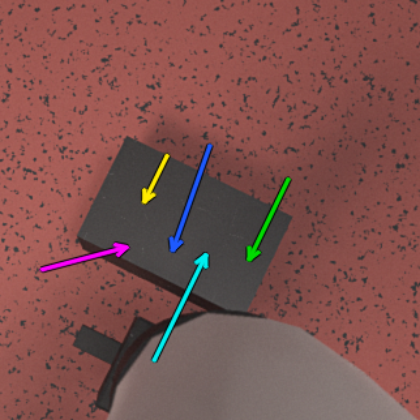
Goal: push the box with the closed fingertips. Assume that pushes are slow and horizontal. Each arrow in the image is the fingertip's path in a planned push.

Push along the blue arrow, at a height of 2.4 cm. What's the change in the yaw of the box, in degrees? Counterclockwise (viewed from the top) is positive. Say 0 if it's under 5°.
0
